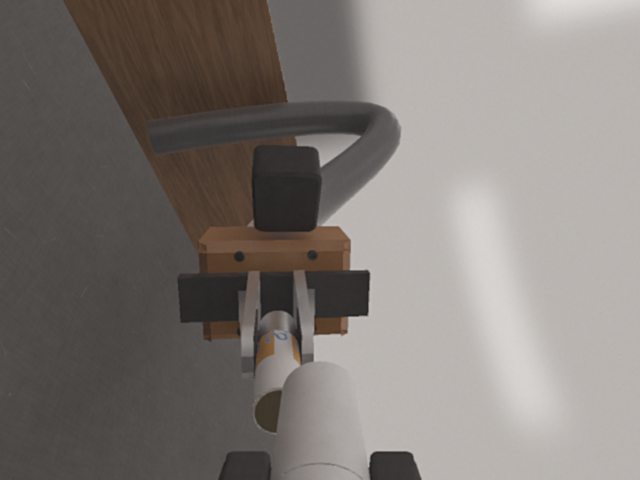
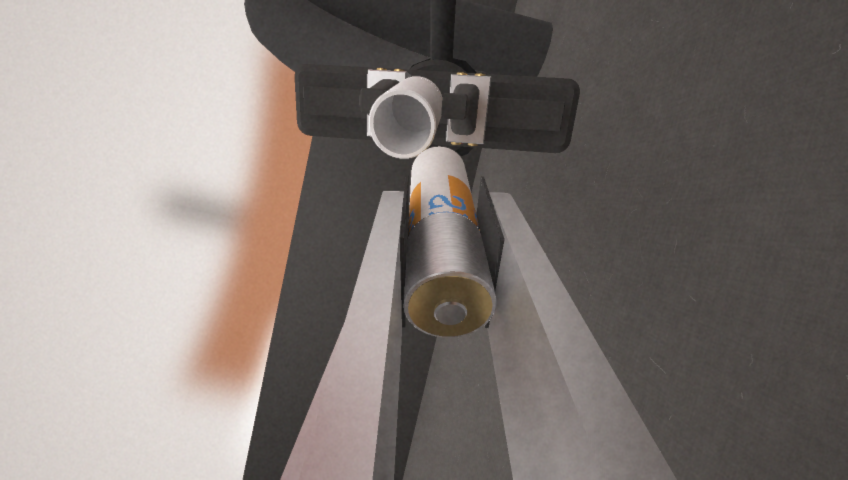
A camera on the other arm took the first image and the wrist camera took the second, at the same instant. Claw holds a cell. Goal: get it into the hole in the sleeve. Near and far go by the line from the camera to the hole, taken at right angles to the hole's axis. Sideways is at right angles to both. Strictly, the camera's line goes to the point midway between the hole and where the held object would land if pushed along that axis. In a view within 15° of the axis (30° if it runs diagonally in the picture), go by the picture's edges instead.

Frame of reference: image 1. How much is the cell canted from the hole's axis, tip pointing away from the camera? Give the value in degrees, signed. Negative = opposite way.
-5

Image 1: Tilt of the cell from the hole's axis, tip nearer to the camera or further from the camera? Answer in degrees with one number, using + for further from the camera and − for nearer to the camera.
-5

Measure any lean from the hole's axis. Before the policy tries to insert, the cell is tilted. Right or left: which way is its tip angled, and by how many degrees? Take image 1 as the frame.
Right, 6 degrees

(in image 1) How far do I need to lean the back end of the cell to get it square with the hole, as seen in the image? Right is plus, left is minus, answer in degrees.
6°

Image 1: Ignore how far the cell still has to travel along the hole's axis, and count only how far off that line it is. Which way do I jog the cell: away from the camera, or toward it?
toward

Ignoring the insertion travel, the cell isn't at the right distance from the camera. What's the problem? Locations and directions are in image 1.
It's too far from the camera.

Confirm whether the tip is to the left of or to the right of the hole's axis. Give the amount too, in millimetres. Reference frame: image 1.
9.9 mm left

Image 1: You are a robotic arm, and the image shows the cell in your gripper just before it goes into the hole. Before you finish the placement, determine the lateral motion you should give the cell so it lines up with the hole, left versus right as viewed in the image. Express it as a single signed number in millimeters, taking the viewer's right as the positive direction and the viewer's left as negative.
+9.9 mm
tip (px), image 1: [279, 412]
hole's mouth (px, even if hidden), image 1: [319, 392]
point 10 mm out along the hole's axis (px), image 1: [319, 366]
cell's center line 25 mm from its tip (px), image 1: [278, 361]
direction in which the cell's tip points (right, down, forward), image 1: [0.12, 0.22, -0.97]
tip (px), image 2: [438, 172]
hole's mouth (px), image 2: [401, 125]
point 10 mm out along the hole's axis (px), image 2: [395, 134]
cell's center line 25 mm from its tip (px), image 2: [442, 221]
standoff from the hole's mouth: 4.9 mm
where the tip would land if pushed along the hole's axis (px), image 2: [439, 166]
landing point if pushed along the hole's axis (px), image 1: [277, 426]
